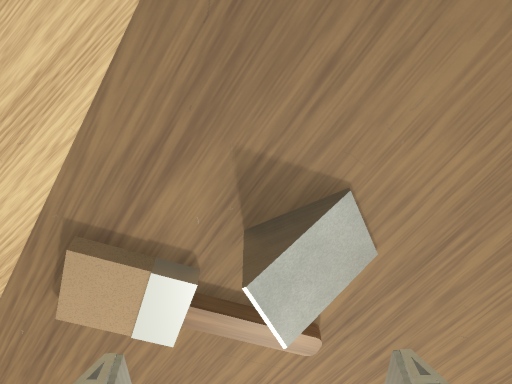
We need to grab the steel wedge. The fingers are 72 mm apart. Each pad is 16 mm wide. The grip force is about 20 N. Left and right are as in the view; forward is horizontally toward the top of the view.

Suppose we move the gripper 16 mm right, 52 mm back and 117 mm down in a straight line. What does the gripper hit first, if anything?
The steel wedge
